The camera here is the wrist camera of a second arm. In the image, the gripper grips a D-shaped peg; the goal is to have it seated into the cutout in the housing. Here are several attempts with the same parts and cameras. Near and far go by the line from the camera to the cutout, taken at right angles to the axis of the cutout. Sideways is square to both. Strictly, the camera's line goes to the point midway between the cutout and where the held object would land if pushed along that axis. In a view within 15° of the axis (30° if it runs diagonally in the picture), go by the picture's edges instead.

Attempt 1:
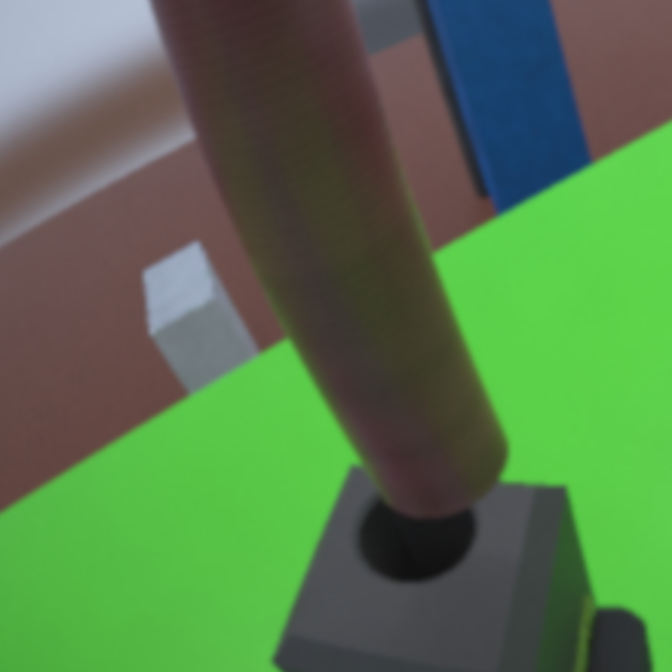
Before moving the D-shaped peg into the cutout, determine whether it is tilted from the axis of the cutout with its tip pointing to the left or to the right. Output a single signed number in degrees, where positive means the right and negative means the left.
+6
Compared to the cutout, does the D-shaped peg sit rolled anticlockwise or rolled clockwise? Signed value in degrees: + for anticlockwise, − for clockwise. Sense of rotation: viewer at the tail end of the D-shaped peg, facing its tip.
0
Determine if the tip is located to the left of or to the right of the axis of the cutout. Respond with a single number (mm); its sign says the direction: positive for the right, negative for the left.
+4.0
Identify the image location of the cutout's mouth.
[414, 528]

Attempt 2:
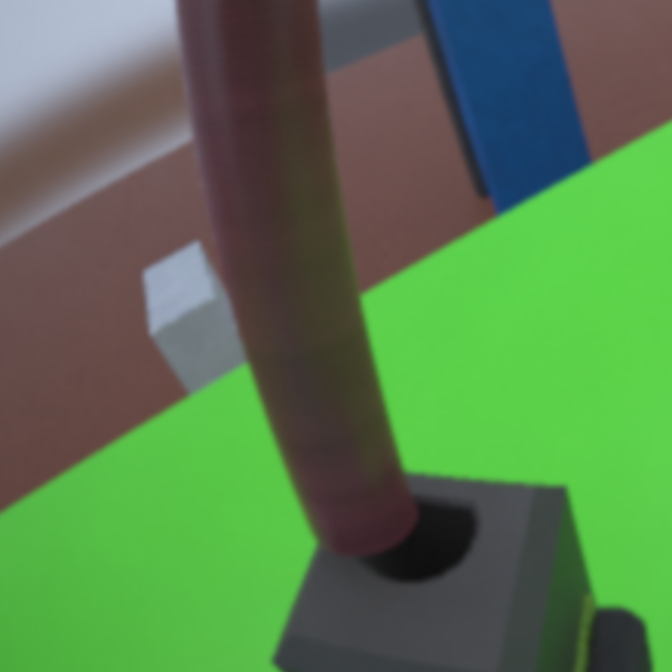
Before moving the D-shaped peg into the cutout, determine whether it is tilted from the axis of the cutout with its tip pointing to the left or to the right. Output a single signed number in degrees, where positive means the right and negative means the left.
-7
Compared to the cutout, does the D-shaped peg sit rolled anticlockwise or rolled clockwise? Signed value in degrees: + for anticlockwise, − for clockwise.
-21
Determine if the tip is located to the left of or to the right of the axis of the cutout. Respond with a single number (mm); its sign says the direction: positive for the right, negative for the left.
-3.4
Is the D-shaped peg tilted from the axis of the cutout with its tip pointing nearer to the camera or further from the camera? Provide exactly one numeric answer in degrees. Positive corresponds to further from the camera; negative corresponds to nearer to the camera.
-8
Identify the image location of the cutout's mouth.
[414, 528]

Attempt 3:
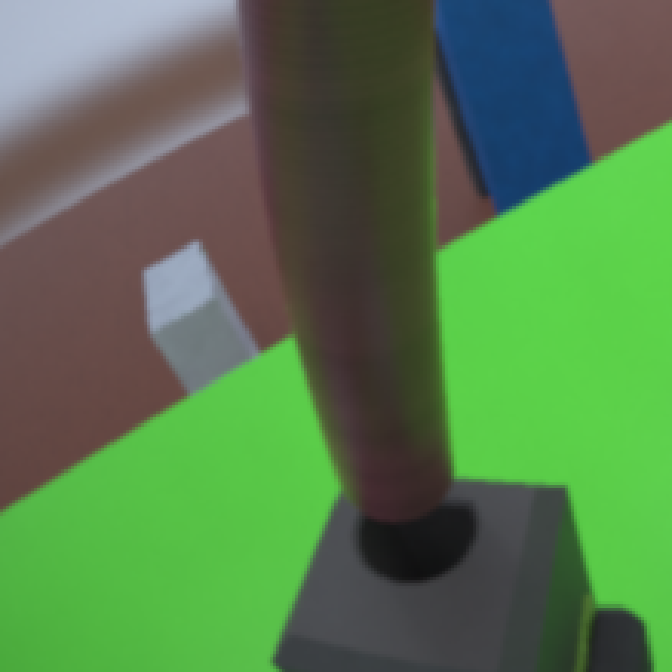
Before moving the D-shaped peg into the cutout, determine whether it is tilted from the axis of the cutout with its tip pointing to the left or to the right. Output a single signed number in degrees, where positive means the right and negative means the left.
-6
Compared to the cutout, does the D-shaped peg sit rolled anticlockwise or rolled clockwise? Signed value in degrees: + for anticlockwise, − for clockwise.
+31
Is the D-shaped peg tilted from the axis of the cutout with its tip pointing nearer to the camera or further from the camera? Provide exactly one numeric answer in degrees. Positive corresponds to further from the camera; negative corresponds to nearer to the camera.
+10
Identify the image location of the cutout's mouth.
[414, 528]

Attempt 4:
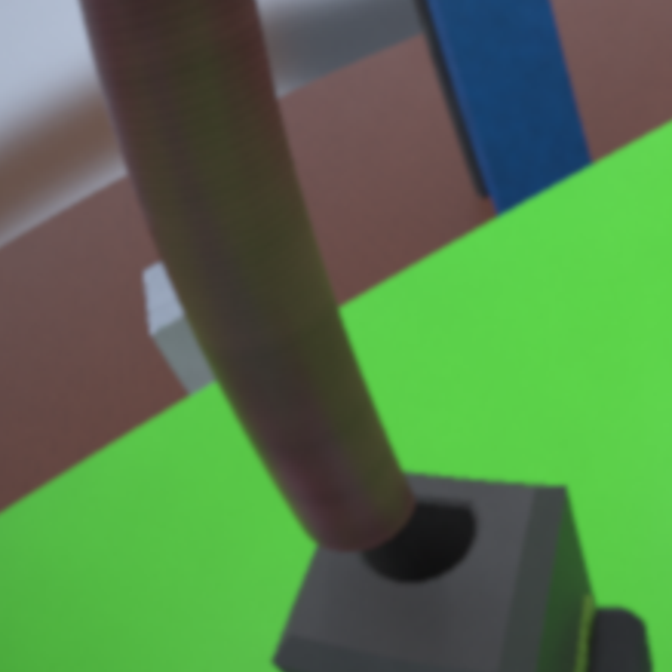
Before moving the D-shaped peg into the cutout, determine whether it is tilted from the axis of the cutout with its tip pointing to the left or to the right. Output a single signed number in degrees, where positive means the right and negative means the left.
0
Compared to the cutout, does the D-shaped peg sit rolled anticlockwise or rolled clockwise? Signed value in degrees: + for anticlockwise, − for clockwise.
-25
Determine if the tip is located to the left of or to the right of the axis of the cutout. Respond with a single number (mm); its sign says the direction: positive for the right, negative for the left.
-3.2
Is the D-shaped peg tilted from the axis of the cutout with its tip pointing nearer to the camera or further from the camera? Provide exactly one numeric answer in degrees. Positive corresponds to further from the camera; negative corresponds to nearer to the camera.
0
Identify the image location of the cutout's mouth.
[414, 528]

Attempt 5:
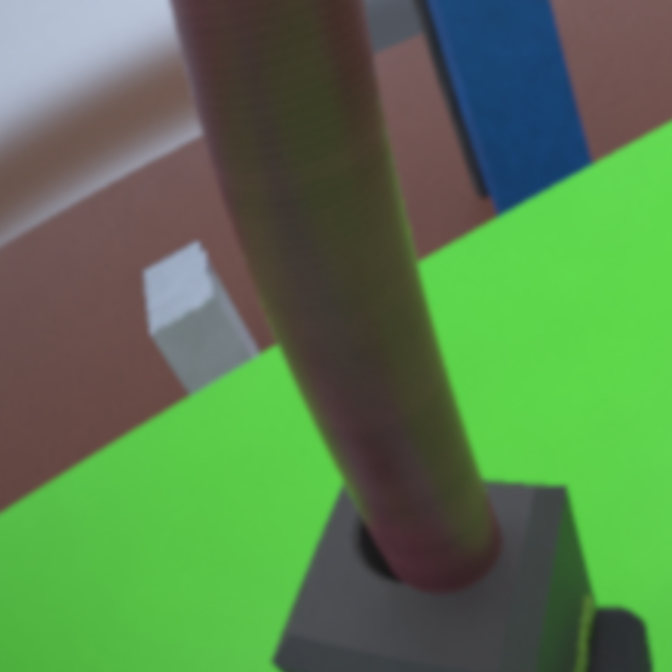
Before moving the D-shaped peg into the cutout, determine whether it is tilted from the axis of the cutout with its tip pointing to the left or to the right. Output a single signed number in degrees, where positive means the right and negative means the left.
0
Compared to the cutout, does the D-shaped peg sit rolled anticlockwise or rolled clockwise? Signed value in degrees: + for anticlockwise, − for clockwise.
+12
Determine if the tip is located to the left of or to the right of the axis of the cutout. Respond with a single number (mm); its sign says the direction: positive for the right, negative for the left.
+1.7
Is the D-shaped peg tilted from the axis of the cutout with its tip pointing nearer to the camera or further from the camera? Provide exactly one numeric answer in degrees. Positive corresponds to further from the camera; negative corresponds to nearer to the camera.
0
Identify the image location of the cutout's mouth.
[414, 528]

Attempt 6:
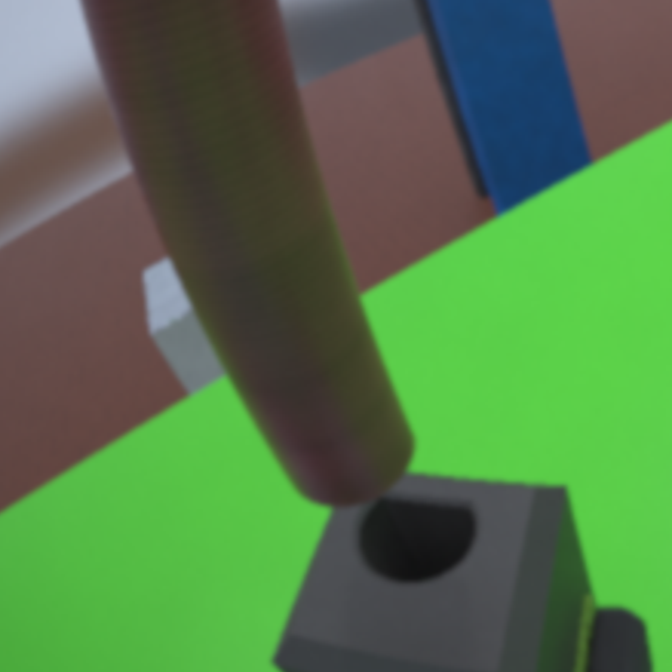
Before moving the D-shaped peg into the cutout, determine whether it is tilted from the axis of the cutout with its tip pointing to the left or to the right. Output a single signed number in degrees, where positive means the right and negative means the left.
+1
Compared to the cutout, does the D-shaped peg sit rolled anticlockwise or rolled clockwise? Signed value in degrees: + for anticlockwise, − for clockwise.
-14
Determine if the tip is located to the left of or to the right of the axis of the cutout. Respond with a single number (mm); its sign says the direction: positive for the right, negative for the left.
-1.9
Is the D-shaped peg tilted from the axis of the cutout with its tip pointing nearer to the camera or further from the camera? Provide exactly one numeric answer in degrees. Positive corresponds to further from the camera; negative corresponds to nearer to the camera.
+2
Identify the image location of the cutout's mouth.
[414, 528]

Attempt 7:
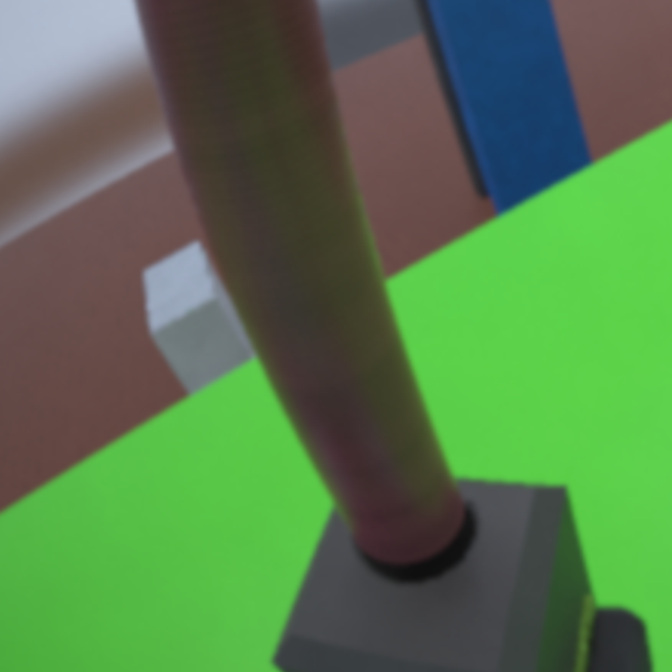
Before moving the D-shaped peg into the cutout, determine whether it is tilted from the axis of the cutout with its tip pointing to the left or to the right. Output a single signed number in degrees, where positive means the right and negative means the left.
+1
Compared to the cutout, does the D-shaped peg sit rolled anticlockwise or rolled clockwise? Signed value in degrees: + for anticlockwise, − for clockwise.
0
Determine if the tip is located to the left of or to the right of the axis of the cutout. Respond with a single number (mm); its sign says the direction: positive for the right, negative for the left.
-0.1
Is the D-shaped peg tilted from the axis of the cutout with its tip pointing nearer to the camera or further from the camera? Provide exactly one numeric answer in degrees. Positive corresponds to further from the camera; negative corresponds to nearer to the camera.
0
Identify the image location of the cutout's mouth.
[414, 528]
